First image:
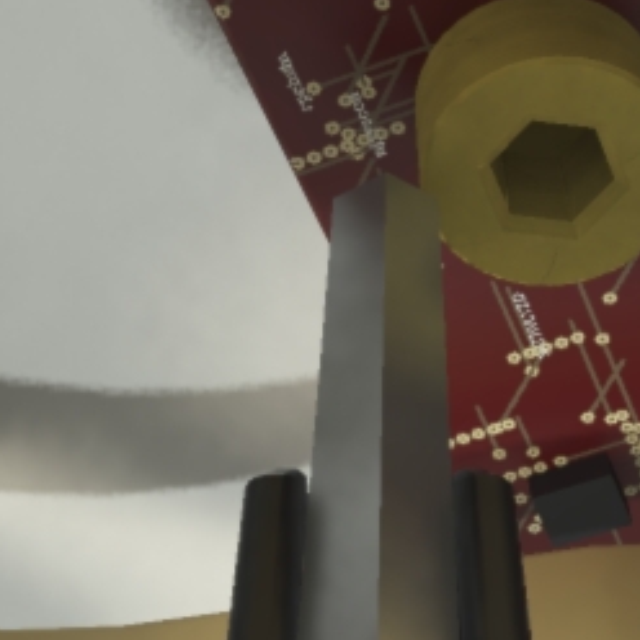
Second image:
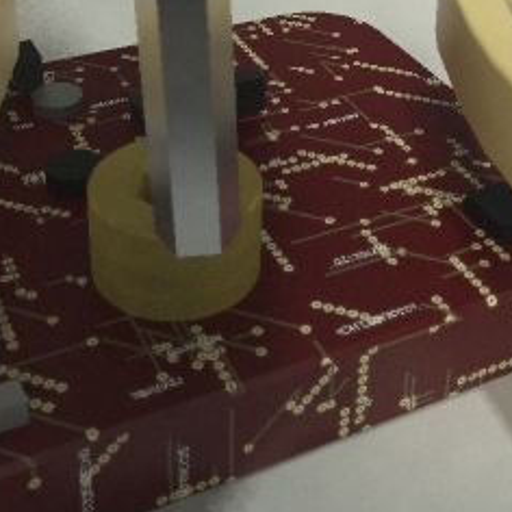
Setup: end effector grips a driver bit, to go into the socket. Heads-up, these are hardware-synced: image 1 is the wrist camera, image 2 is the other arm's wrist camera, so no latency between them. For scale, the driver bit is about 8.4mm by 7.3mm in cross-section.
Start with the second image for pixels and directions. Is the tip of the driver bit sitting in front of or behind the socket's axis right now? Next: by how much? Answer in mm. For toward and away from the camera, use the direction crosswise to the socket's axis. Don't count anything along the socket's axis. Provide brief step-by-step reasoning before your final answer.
The second image: leading end at (198, 234), socket at (175, 181)
The first image: leading end at (386, 221), socket at (553, 178)
Let g be the gap along the axis, d the offset away from the second image's camera, and s the offset to the right in the second image
s ≈ 2.4 mm
In the second image it looks -5.3 mm out along the axis: 0.82 g + 0.58 d - 0.01 s = -5.3
In the first image it looks -12.1 mm across the axis (right is positive): 0.97 d - 0.24 s = -12.1
Solving: g = 2.0 mm, d = -11.9 mm
Final answer: 11.9 mm in front
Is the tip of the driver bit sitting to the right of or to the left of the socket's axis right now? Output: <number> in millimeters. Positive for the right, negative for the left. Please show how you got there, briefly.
Leading end at (198, 234), socket at (175, 181)
Gap along the axis ≈ 2.0 mm
Pushed straight in, it lands at (198, 250)
Its miss has a component of 22.7 px to the right
Scale that way ≈ 9.66 px/mm
Offset = 22.7 / 9.66 = 2.3 mm
Final answer: 2.3
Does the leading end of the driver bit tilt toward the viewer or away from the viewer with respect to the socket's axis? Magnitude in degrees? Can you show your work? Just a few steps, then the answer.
If it were straight, the driver bit would be seen about 52° from end-on
It's seen about 51° from end-on
Its back end leans 52 - 51 = 1° toward the viewer, so its leading end points away from the viewer
Final answer: 1° away
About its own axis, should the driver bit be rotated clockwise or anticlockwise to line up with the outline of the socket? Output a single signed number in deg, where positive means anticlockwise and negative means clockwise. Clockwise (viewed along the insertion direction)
22
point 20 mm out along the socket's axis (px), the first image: (592, 354)
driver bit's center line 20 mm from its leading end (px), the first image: (383, 393)
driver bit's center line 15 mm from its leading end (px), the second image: (189, 105)
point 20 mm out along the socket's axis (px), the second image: (172, 16)
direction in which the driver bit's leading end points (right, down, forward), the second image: [0.03, 0.89, 0.46]
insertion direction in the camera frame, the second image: [-0.02, 0.90, 0.44]
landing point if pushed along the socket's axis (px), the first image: (385, 206)
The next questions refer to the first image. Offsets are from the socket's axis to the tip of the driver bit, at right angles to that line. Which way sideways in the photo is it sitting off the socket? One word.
left
